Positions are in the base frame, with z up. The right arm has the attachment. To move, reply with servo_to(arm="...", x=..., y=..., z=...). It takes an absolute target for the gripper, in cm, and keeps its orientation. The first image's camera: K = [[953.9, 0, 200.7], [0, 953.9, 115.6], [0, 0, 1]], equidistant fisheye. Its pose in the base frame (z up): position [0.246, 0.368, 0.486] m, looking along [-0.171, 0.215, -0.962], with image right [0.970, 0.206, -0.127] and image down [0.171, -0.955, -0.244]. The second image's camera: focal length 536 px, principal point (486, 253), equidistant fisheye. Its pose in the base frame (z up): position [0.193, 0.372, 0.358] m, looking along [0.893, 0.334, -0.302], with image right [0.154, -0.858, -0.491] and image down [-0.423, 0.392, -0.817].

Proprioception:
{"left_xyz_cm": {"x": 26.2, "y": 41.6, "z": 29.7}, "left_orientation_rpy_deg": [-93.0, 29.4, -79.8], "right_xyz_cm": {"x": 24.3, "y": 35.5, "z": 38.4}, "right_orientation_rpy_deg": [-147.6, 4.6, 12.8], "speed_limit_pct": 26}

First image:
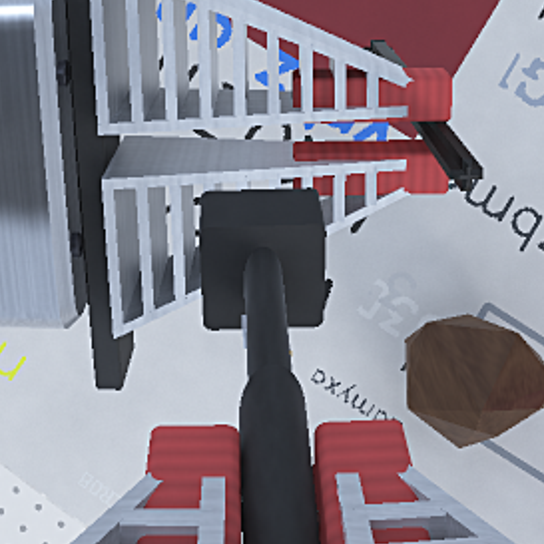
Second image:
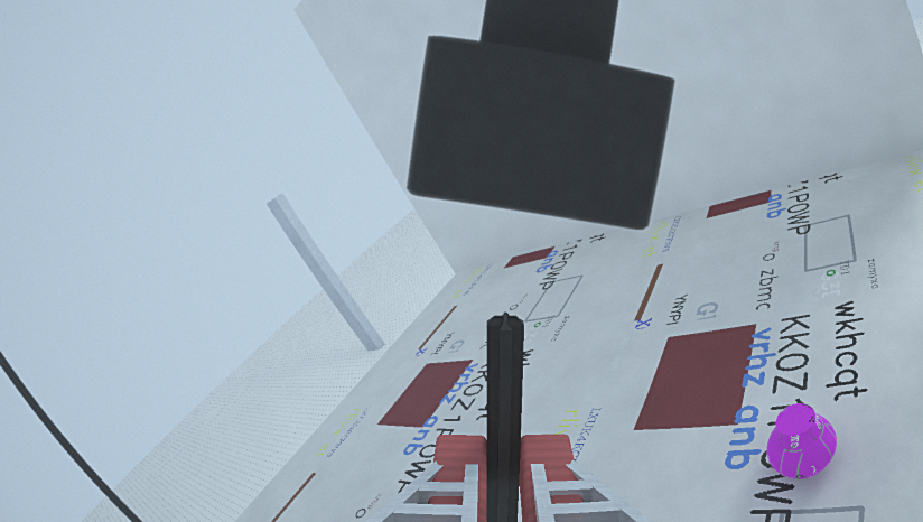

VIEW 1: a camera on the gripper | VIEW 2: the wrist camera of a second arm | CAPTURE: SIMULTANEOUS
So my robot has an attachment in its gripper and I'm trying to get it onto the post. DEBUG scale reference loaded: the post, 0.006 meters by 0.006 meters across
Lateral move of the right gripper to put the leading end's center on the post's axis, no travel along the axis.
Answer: servo_to(arm="right", x=27.9, y=36.3, z=38.1)
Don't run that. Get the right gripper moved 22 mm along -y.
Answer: servo_to(arm="right", x=24.3, y=33.3, z=38.4)
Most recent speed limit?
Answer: 26%
